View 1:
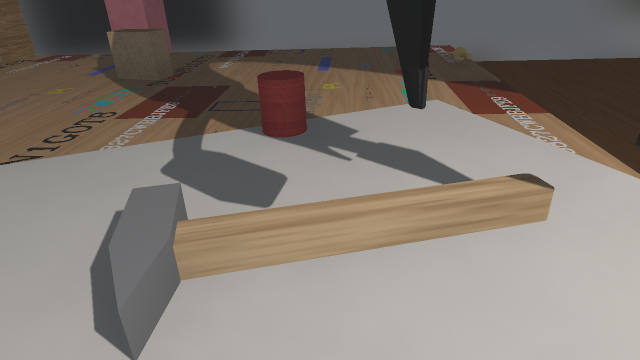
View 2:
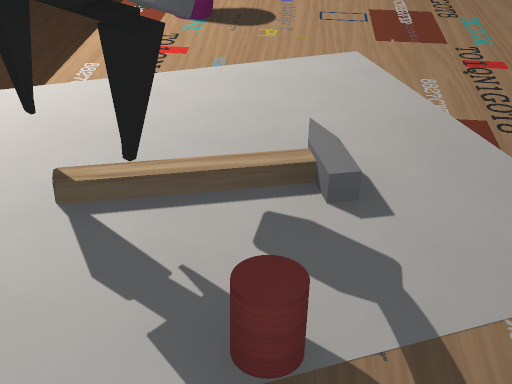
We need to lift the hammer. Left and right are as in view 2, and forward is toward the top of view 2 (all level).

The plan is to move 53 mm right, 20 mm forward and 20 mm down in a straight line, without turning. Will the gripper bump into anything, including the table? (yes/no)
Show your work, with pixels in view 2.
Path of the gripper's tip: [76, 134] to [160, 149]
Height above the table: 50 mm to 30 mm
Nothing is in the way.
Answer: no
